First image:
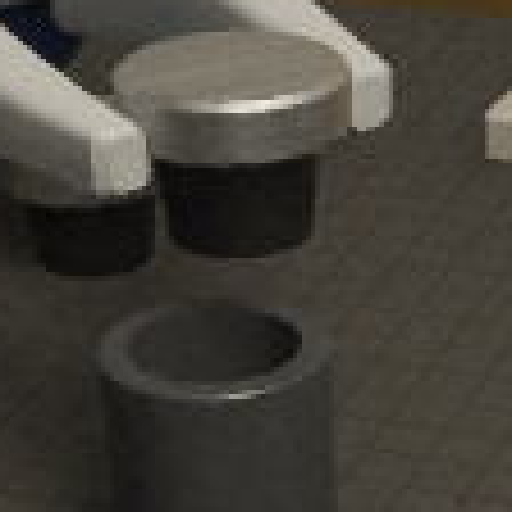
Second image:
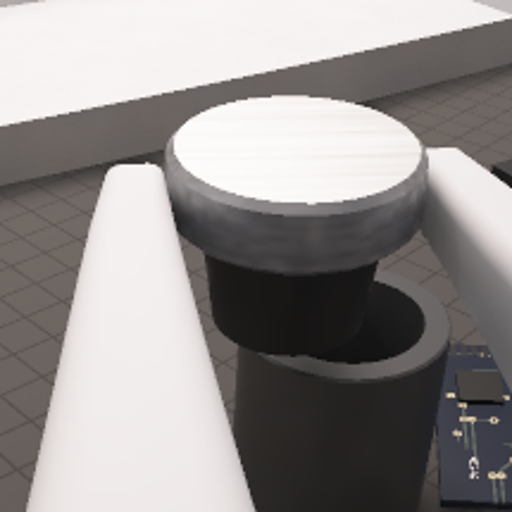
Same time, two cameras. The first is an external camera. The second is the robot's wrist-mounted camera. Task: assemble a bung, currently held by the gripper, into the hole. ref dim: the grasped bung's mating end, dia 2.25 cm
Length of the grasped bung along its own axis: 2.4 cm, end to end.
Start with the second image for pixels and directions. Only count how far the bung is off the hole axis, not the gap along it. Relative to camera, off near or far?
Near

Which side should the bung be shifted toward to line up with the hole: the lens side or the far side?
the far side

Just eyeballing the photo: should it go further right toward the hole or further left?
It should go further right.

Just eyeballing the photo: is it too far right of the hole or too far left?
It's too far left.
